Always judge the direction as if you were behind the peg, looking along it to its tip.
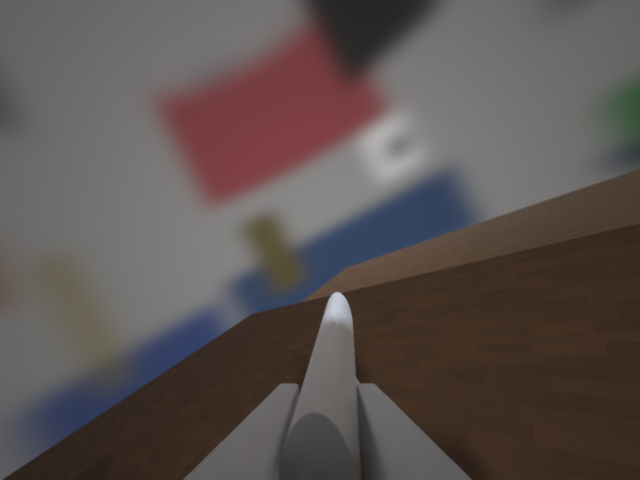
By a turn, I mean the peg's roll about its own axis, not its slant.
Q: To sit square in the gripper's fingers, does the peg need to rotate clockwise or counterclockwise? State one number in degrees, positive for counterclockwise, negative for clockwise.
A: -3.1
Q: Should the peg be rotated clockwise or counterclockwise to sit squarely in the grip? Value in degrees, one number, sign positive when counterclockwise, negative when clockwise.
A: -3.1
